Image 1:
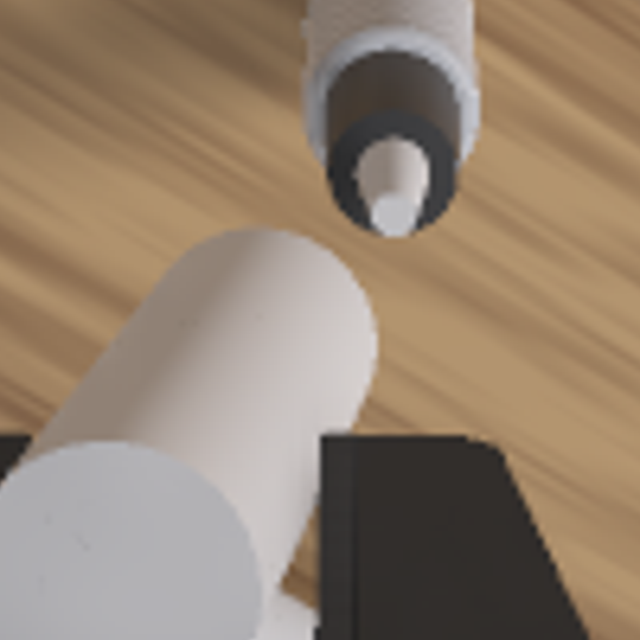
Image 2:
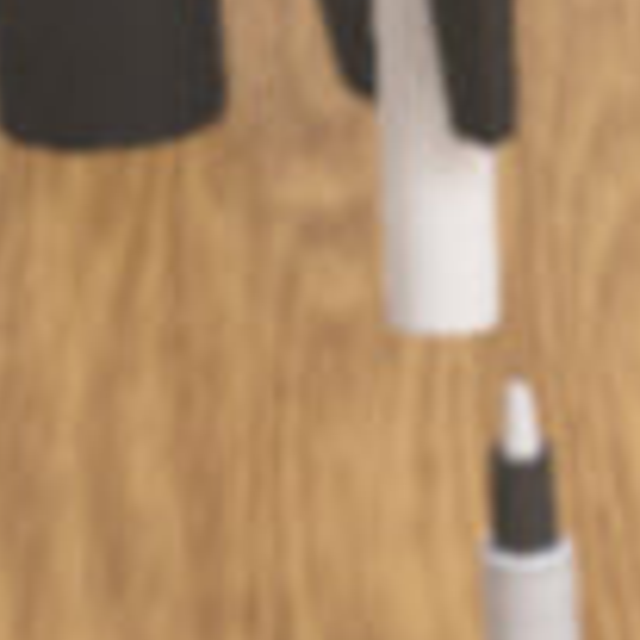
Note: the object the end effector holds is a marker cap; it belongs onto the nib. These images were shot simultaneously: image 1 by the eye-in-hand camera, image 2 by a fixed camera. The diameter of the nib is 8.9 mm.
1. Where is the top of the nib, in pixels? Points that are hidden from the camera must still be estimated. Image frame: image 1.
(393, 215)
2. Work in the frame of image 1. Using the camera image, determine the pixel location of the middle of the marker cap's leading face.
(260, 341)
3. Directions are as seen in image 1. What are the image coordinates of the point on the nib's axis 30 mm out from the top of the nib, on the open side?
(398, 396)
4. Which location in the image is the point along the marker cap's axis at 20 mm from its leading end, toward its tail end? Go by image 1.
(206, 431)
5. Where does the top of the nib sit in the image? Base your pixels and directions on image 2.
(516, 387)
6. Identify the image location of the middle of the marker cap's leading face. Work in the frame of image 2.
(442, 322)
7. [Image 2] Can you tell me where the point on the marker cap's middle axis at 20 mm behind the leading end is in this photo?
(437, 161)
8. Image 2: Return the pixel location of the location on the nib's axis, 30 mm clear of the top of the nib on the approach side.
(503, 154)
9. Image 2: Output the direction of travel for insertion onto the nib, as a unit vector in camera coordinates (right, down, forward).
[0.05, 0.95, 0.30]
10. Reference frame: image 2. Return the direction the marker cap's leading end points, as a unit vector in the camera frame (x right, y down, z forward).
[0.03, 0.99, 0.15]
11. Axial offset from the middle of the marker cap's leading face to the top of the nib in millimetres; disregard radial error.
8 mm
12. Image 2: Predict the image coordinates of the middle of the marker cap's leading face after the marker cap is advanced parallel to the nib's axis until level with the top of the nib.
(446, 380)
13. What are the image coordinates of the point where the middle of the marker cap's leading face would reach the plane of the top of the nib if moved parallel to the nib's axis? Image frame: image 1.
(264, 298)
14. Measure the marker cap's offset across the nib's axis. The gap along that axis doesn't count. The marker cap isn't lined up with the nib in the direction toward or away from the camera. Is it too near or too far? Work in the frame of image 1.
Too far
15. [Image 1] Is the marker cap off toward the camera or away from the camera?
away from the camera
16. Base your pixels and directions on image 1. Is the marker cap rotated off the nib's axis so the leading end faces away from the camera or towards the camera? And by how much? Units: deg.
6 degrees away
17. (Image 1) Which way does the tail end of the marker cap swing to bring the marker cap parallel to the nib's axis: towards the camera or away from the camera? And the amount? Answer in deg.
6 degrees away
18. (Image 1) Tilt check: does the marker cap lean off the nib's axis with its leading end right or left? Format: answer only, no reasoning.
right
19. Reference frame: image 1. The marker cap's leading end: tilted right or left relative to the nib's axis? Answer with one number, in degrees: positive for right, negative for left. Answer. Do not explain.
+7
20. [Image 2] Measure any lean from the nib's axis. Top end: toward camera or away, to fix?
toward
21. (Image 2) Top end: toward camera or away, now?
away
